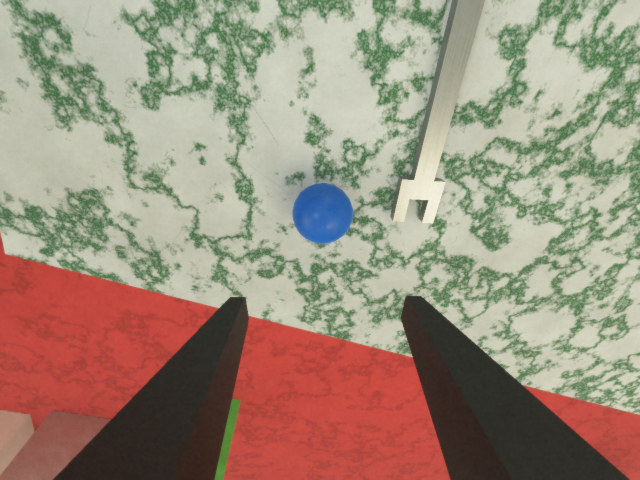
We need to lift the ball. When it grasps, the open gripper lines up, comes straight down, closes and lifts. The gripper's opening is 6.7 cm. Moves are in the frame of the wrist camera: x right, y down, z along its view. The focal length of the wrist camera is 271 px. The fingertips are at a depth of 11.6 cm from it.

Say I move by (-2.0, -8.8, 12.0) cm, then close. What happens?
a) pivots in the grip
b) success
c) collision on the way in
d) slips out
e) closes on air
e

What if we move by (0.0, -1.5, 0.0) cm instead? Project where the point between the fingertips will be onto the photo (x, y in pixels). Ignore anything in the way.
(326, 271)

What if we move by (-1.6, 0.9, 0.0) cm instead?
(288, 328)

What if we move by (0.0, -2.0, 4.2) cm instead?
(324, 255)

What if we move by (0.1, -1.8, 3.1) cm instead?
(326, 260)

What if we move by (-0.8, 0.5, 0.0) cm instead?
(307, 318)

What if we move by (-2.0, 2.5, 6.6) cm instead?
(293, 320)

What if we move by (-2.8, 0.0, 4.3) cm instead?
(276, 288)
